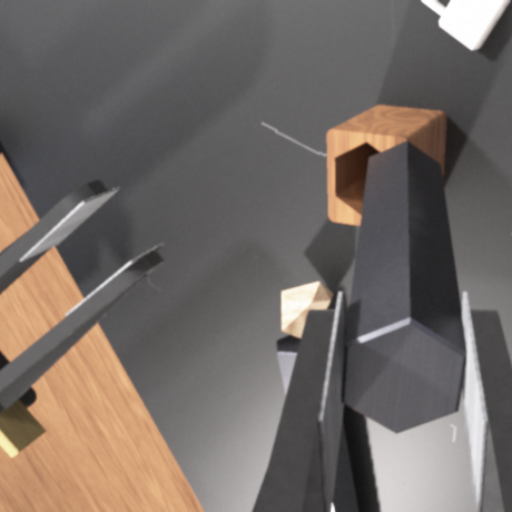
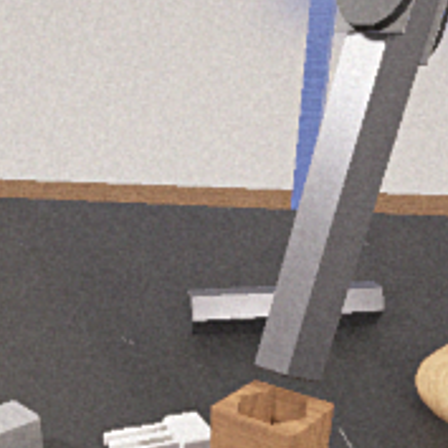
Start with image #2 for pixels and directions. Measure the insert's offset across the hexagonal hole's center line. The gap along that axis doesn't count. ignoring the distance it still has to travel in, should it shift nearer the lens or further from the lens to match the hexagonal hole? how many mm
nearer the lens, 15 mm
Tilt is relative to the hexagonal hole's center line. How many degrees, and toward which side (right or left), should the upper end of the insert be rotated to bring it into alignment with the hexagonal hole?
11° to the left
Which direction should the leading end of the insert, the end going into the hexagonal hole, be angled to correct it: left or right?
right
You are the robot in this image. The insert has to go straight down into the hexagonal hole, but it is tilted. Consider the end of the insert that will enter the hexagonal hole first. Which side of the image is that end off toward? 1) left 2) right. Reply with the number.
1
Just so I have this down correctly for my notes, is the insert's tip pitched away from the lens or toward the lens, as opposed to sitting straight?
Toward
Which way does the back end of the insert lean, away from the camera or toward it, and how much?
Away from the camera, 17 degrees.
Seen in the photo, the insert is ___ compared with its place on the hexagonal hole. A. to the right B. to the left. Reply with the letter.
A
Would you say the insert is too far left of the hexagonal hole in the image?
No
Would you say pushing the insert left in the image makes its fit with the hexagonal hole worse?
No
